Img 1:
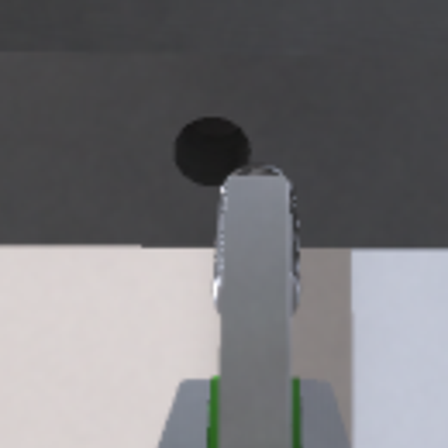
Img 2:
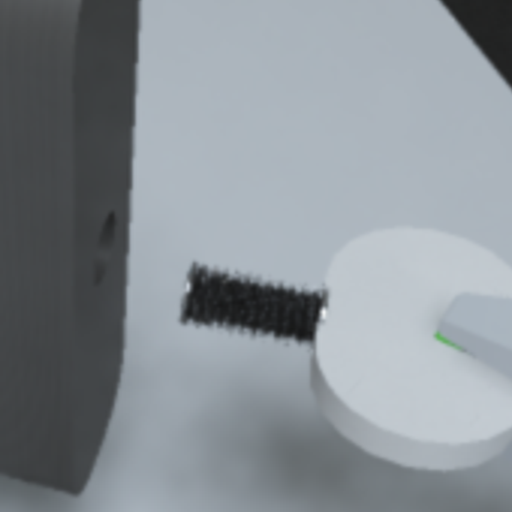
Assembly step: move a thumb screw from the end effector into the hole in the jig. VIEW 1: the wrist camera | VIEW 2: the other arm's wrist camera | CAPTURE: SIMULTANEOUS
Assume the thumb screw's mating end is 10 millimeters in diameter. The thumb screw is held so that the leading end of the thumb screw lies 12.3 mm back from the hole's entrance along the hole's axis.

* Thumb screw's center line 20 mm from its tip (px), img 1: [256, 298]
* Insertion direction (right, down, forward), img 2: [-0.94, -0.21, 0.26]

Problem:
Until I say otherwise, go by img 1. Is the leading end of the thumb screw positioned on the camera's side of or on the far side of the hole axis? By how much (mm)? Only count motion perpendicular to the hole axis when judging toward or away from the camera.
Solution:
1.3 mm to the camera's side
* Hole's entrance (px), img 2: [104, 248]
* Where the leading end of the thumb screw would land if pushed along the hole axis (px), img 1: [258, 145]

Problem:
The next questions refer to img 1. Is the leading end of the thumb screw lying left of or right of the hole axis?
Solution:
Right

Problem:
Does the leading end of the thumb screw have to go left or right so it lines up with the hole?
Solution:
Left
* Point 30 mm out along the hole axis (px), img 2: [314, 292]

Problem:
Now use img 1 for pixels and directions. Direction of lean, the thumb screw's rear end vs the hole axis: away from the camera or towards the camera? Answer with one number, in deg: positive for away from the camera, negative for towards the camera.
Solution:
-1
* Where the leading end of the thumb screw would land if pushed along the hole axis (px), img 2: [106, 275]

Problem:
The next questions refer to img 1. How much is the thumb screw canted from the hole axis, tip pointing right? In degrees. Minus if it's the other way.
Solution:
0
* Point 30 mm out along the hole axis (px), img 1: [198, 296]
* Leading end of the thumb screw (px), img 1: [257, 196]
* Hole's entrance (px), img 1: [212, 152]
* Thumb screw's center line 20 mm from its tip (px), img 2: [325, 320]
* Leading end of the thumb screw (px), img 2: [186, 292]

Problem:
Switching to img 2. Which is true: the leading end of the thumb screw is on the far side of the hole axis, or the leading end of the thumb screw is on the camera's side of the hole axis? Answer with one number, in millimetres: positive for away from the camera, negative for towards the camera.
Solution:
5.3

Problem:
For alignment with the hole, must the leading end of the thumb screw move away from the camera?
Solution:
No
